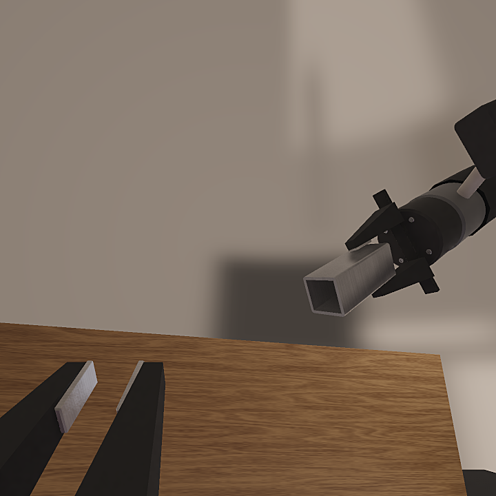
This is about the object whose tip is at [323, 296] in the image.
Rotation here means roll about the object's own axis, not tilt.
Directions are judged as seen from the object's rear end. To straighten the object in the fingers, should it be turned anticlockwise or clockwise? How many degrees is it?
clockwise, 16.4°

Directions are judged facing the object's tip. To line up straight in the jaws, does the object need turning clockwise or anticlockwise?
anticlockwise

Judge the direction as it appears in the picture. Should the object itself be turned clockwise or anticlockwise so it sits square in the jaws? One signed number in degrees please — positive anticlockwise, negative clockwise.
16.4
